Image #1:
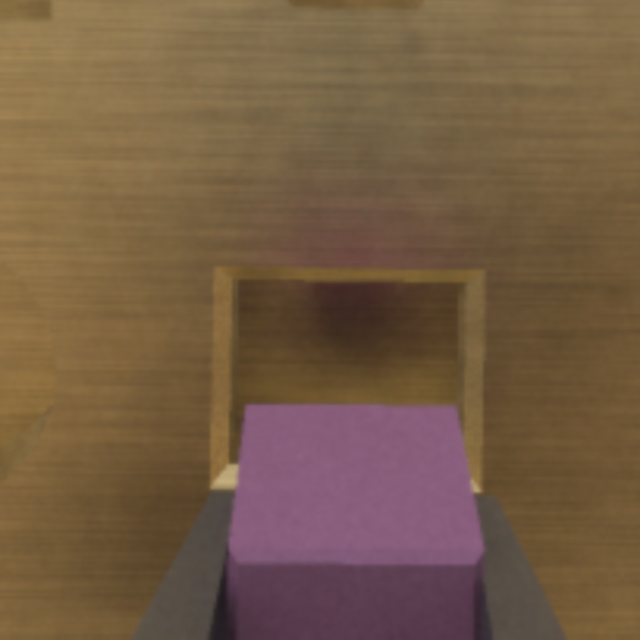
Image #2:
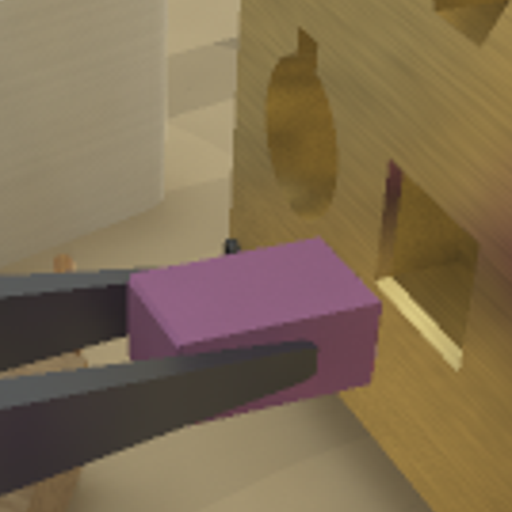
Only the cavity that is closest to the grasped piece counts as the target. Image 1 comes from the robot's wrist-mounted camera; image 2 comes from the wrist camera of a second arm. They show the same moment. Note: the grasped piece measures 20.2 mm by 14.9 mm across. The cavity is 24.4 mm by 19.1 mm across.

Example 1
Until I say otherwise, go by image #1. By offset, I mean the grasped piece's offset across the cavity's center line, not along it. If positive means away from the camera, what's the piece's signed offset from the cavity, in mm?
+5.3 mm
